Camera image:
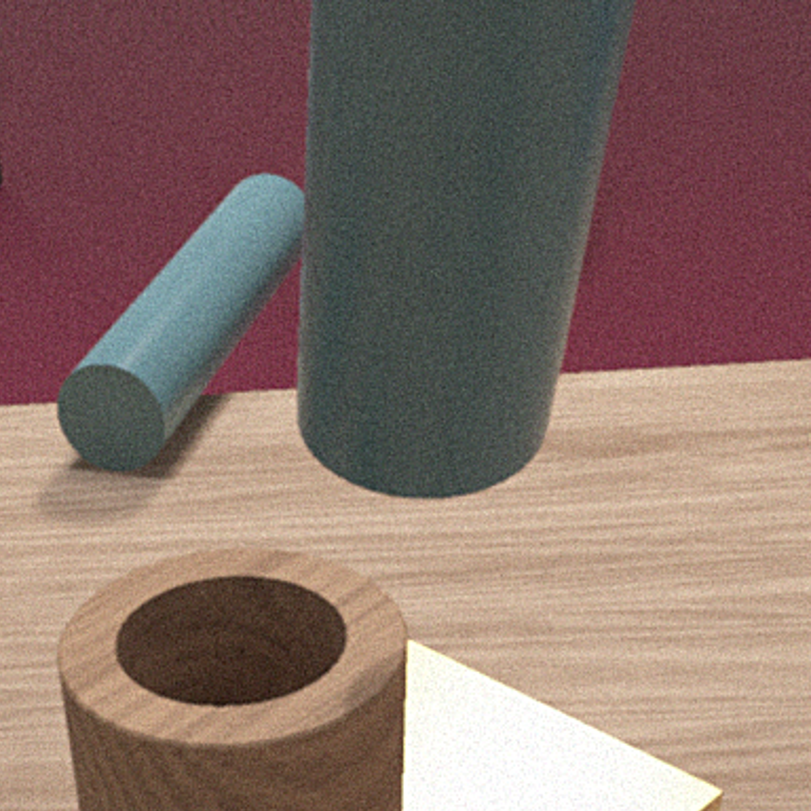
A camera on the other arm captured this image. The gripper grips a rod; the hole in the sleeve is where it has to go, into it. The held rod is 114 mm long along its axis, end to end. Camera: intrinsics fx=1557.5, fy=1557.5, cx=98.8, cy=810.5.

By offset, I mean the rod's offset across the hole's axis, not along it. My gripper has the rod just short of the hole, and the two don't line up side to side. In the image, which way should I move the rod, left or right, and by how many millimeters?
Left, 20.8 mm

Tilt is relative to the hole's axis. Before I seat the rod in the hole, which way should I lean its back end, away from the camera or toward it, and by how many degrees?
Away from the camera, by 14 degrees.

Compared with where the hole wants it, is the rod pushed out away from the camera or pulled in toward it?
Pulled in

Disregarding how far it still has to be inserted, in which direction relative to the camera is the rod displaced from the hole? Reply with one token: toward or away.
toward

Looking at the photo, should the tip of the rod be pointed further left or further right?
It should be pointed further right.

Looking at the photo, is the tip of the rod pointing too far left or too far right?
It's pointing too far left.
